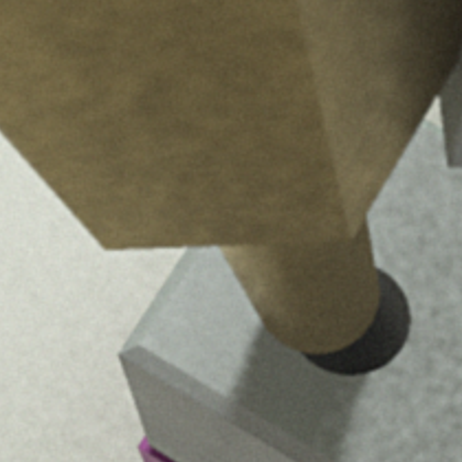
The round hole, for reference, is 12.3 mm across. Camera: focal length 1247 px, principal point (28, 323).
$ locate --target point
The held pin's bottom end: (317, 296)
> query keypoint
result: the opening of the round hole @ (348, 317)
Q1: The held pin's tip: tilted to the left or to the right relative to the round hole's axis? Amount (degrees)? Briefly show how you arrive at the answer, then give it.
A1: Tip at (317, 296)
50 mm back along its center line: (243, 93)
If it were straight, that would be at (374, 51)
The difference has a component of 114.6 px to the left
At about 16.98 px/mm, that's 114.6 / 16.98 = 6.7 mm
Its rear end leans asin(6.7 / 50) = 8° that way, so its tip points to the right
So: 8° right
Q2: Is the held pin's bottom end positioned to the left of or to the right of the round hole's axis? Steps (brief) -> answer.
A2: Tip at (317, 296), round hole at (348, 317)
Gap along the axis ≈ 7.4 mm
Pushed straight in, it lands at (312, 317)
Its miss has a component of 34.8 px to the left
Scale that way ≈ 10.0 px/mm
Offset = 34.8 / 10.0 = 3.5 mm
So: Left
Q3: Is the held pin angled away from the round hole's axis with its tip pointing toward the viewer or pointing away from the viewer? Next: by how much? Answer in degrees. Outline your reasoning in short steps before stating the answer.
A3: Tip at (317, 296)
50 mm back along its center line: (243, 93)
If it were straight, that would be at (374, 51)
The difference has a component of 64.6 px toward the viewer
At about 15.47 px/mm, that's 64.6 / 15.47 = 4.2 mm
Its rear end leans asin(4.2 / 50) = 5° that way, so its tip points away from the viewer
So: 5° away
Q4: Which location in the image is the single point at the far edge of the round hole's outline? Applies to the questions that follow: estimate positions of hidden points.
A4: (364, 262)
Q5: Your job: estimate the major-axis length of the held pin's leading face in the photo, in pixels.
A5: 102
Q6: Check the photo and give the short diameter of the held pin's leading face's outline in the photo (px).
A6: 96
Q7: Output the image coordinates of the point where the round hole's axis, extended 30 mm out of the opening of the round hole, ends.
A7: (383, 214)
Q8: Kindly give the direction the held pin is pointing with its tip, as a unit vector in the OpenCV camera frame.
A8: [0.30, 0.22, 0.93]
